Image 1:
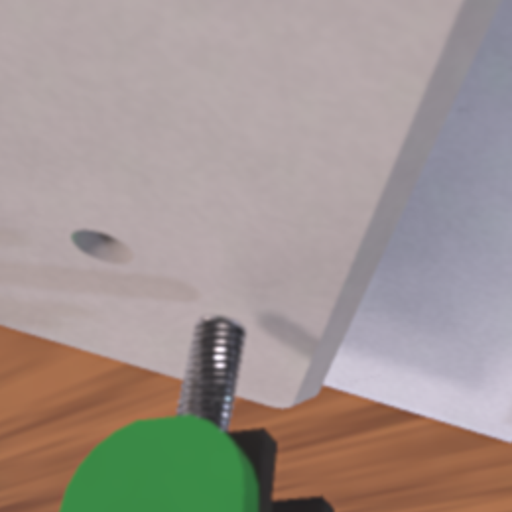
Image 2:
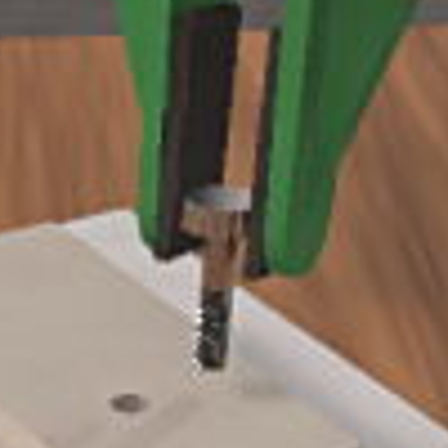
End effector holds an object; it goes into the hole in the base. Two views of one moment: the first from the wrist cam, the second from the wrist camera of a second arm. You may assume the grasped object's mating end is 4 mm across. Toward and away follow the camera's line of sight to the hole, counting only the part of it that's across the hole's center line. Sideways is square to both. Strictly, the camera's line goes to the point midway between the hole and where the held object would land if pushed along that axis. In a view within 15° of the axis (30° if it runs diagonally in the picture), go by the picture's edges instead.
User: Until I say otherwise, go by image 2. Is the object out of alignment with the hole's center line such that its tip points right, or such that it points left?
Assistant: left

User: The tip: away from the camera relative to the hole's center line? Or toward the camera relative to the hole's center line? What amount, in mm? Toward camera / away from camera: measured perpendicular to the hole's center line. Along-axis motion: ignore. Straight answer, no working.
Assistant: away, 4.4 mm

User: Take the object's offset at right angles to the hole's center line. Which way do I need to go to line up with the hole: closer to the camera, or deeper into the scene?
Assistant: Closer to the camera.

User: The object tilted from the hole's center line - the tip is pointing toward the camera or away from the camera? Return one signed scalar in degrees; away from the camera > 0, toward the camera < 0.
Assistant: -6.6

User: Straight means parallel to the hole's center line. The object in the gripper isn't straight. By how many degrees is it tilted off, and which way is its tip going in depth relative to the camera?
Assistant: 6.6°, tip toward the camera
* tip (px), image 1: (221, 326)
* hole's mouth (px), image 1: (102, 247)
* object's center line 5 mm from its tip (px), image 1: (209, 385)
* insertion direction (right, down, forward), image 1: [0.19, -0.90, 0.40]
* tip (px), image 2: (209, 366)
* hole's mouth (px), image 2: (130, 403)
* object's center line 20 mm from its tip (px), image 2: (225, 198)
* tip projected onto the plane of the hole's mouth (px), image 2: (208, 387)
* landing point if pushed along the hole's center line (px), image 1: (231, 294)
